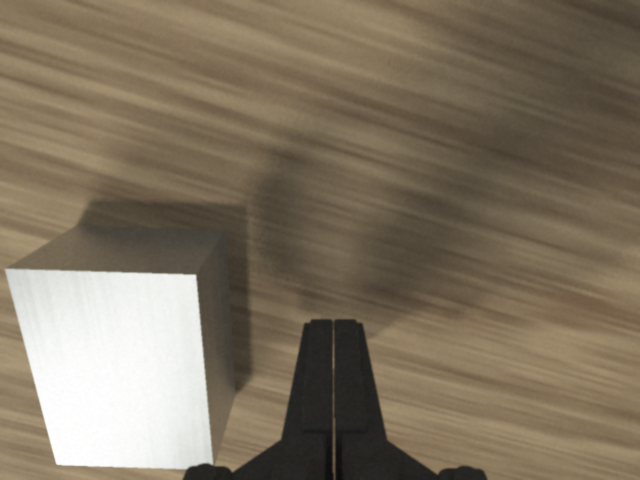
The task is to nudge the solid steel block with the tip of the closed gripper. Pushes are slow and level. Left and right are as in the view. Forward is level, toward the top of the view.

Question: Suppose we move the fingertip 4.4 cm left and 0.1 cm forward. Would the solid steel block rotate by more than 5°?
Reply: No.

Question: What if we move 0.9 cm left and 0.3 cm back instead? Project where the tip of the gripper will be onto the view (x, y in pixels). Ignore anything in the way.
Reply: (300, 363)
